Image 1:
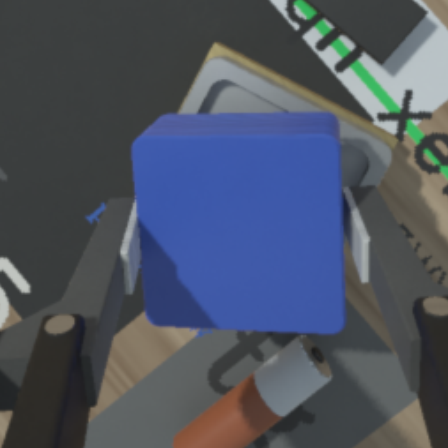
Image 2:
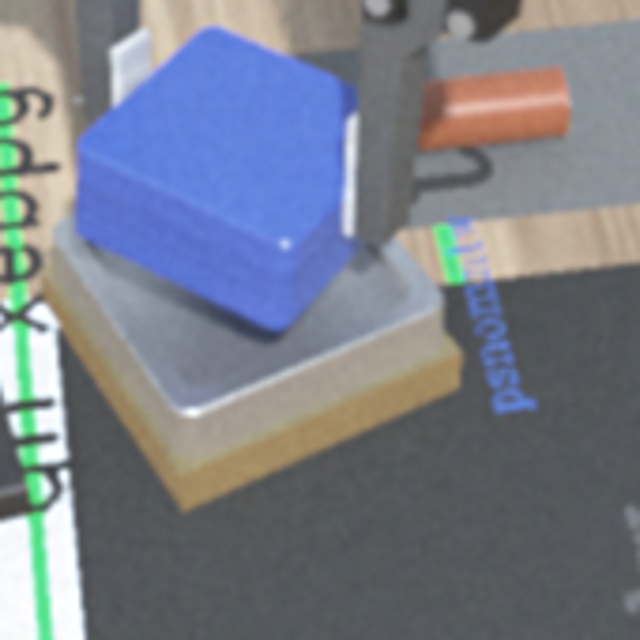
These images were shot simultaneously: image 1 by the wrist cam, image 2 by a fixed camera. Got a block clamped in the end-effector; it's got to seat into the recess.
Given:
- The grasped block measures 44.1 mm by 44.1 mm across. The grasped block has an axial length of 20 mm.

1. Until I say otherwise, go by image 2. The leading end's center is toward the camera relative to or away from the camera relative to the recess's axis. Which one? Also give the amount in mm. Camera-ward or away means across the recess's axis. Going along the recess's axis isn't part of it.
Toward, 1.1 mm
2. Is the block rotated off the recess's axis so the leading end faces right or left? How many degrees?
Left, 7°
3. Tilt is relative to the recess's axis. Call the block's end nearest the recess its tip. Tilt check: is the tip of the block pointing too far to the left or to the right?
left
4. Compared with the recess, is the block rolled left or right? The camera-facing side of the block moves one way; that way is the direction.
Right
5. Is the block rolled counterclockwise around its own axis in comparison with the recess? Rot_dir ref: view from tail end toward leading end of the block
Yes
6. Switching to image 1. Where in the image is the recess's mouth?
[254, 191]
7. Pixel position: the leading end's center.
[250, 200]
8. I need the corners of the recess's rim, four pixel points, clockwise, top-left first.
[217, 73], [375, 157], [291, 309], [138, 224]
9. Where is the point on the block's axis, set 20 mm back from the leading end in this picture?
[237, 235]
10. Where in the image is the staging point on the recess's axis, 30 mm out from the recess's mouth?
[245, 226]
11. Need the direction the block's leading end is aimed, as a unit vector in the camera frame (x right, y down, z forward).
[0.16, -0.16, 0.97]
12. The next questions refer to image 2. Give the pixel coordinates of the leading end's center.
[239, 215]
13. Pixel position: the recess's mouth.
[245, 262]
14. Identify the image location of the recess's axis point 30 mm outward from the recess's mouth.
[239, 143]
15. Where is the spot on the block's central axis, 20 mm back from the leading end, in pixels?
[248, 130]
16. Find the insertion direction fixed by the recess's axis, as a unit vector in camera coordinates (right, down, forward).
[-0.02, 0.69, 0.72]
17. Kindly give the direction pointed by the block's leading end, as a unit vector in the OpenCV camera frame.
[-0.12, 0.73, 0.67]
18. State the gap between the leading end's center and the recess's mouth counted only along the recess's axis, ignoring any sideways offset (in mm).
13.2 mm
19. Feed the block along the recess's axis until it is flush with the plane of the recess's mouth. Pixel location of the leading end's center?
[242, 266]
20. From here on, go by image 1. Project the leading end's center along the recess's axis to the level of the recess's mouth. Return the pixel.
[253, 186]
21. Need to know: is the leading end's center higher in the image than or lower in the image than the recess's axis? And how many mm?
Higher, 1.2 mm
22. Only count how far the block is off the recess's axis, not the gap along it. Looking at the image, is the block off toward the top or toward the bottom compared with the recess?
It's off toward the top of the image.
